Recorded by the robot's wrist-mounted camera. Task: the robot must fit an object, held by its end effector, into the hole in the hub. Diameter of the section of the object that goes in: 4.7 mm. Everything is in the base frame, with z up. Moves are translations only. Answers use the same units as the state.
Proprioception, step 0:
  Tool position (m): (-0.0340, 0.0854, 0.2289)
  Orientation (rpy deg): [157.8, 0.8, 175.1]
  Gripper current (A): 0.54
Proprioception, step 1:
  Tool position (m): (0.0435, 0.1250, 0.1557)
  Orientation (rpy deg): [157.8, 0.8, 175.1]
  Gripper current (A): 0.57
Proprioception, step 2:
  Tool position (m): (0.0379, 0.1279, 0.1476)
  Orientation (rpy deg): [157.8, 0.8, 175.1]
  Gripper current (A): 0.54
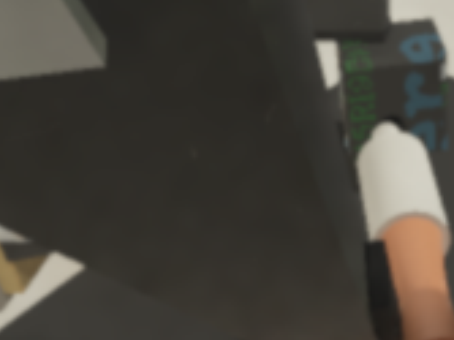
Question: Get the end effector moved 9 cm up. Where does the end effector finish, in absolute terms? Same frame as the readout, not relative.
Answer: (0.0379, 0.1279, 0.2376)
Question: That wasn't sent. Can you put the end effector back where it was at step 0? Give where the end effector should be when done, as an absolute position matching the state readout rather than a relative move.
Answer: (-0.0340, 0.0854, 0.2289)
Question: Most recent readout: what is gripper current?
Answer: 0.54 A
